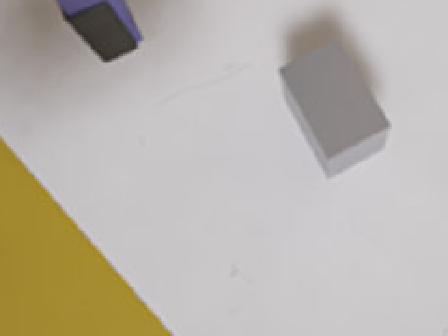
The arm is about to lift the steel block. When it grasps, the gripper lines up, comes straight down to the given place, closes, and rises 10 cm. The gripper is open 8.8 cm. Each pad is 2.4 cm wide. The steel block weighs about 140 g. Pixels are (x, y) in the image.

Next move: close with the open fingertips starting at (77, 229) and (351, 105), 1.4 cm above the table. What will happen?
A finger hits the steel block on the way in.
